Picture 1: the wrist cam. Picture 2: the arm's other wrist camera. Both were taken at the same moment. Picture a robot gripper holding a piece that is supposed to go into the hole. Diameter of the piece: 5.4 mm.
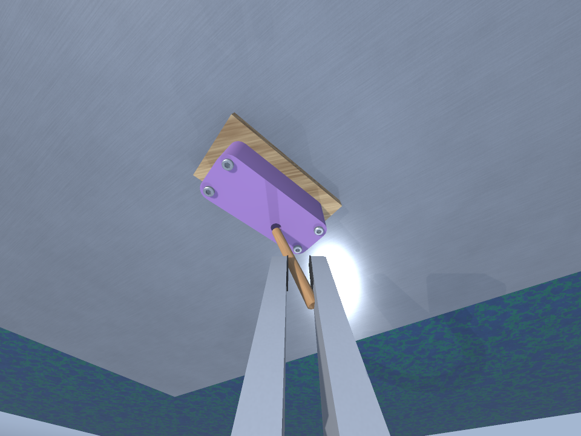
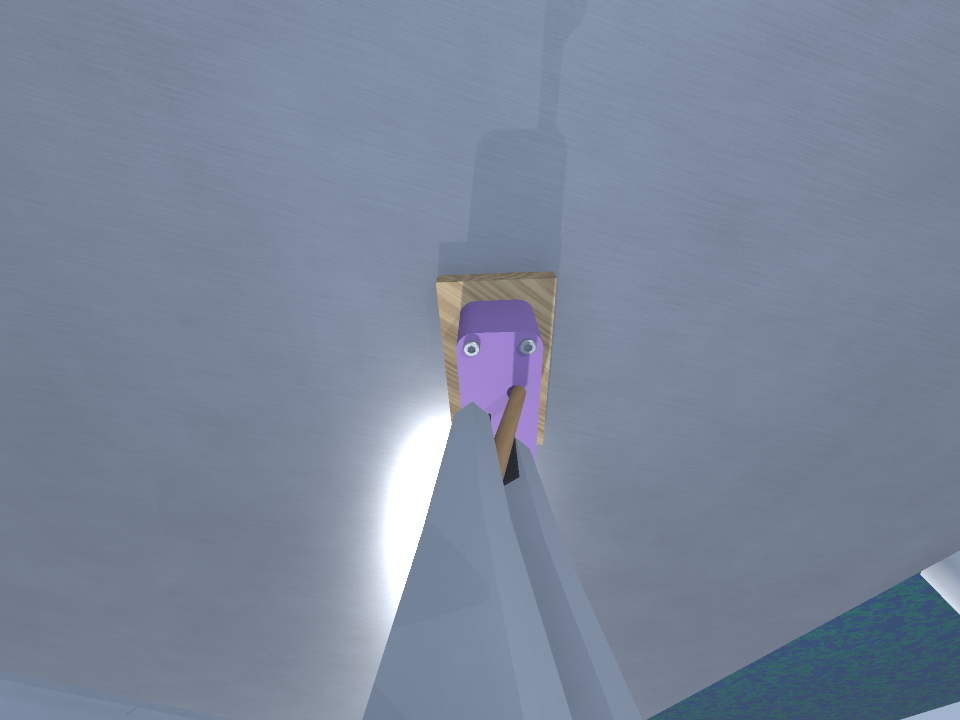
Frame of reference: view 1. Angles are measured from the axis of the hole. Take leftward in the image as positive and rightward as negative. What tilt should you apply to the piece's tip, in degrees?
-20°
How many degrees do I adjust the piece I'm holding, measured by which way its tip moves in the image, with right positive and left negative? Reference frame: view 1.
20°
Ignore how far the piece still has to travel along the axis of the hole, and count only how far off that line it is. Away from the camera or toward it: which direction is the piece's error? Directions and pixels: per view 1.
Away from the camera.
